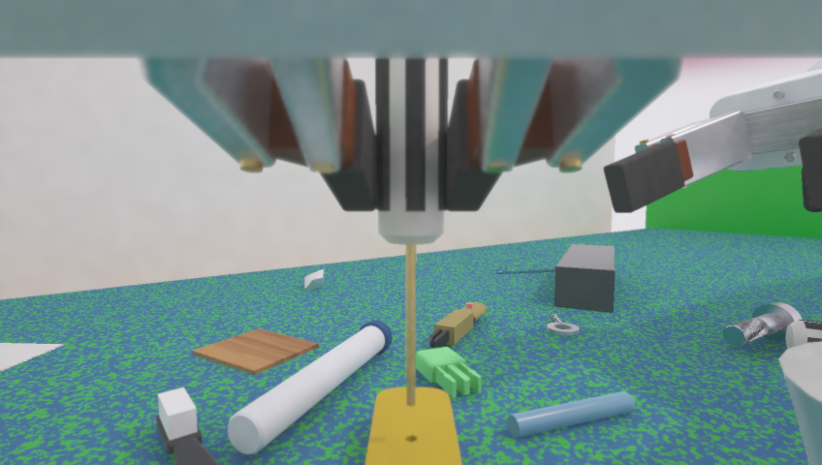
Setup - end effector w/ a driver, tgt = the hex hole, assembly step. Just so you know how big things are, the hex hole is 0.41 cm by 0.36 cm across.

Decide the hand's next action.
It's lined up and straight, so push it straight in.
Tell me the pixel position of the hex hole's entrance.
(410, 438)
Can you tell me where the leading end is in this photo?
(410, 404)
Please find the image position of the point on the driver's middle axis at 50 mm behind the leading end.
(410, 251)
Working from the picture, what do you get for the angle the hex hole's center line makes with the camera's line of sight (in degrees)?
59 deg
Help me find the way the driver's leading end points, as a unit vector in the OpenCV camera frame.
[0.00, 1.00, 0.10]
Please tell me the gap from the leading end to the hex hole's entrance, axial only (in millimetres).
11.5 mm
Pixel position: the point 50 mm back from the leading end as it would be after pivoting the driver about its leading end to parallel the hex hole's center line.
(410, 251)
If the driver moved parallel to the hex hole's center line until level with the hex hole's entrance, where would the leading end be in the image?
(410, 438)
